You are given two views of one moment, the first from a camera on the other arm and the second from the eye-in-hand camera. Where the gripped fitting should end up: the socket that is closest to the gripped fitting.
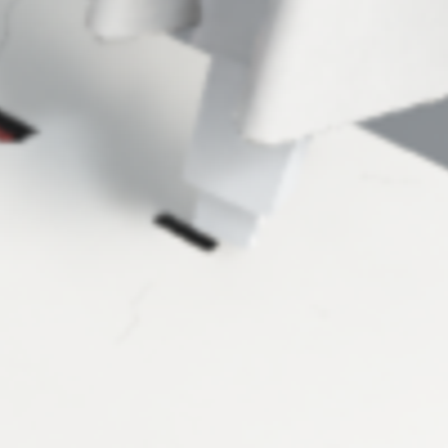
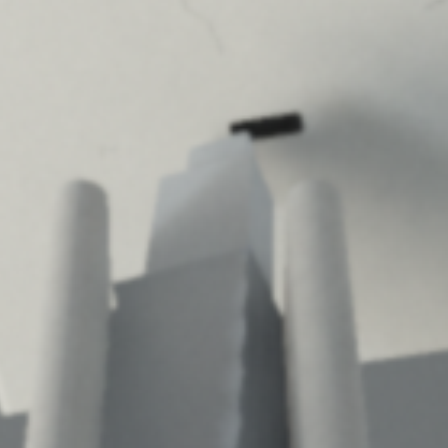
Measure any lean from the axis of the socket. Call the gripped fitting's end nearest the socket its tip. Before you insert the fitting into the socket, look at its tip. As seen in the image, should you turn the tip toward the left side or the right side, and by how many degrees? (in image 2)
The left side, 2.6 degrees
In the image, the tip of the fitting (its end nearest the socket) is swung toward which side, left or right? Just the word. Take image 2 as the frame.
right
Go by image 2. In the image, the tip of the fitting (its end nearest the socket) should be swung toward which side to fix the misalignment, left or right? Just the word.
left
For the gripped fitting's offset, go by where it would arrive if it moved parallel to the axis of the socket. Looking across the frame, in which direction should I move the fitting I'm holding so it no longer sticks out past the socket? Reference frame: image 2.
To the right.
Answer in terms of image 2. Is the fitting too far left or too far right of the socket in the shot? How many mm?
Left, 3.9 mm
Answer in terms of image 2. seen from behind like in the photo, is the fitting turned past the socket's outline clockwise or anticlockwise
anticlockwise
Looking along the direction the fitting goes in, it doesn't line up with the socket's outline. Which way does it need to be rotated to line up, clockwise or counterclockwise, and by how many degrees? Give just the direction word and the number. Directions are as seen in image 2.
clockwise 9.4
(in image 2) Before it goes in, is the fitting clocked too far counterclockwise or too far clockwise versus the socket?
counterclockwise
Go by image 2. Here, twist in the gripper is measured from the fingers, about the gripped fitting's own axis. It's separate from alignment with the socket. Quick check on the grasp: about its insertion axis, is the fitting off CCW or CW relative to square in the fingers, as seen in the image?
CCW
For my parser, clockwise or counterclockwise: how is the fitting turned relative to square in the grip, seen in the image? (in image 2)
counterclockwise
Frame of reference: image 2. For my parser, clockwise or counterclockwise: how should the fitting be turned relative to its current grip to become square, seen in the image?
clockwise
